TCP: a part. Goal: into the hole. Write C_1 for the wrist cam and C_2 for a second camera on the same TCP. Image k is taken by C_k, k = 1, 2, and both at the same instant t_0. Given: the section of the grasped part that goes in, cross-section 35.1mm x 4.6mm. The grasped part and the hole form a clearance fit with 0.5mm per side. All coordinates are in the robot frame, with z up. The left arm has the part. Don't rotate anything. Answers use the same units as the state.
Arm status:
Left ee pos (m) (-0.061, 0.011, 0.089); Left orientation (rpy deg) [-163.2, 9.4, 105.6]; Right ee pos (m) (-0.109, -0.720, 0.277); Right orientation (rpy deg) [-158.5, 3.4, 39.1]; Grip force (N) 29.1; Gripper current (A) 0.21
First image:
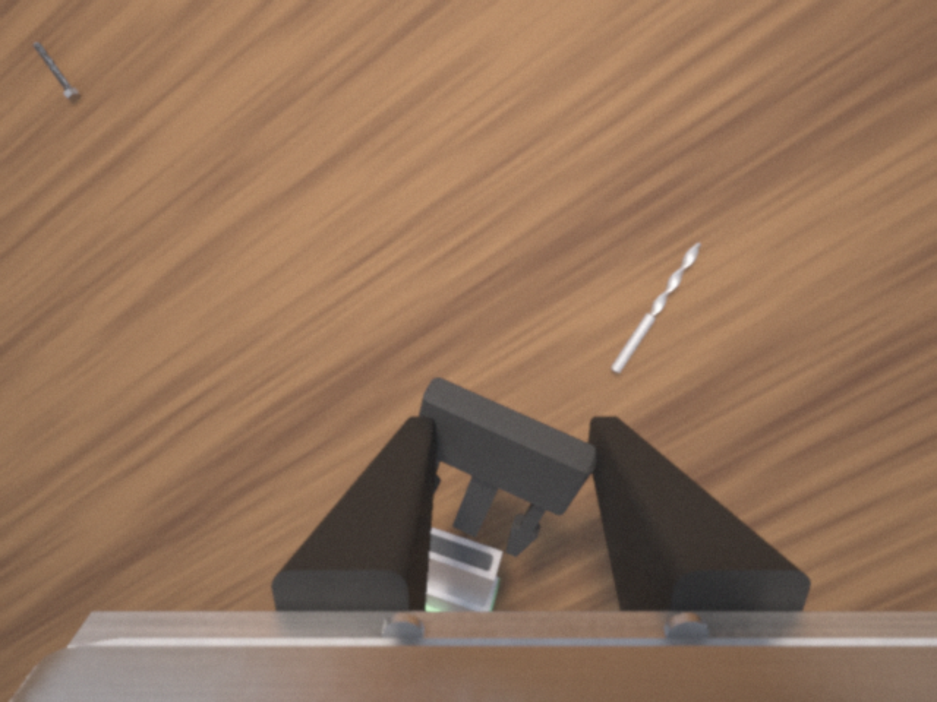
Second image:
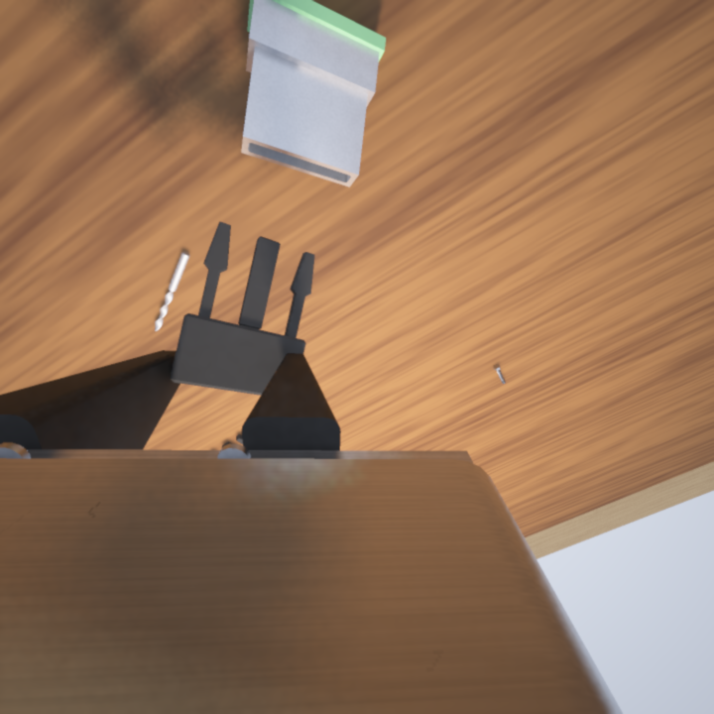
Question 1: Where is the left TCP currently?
(-0.061, 0.011, 0.089)

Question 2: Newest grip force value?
29.1 N

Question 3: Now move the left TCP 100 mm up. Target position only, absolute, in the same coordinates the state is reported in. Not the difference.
(-0.061, 0.011, 0.189)
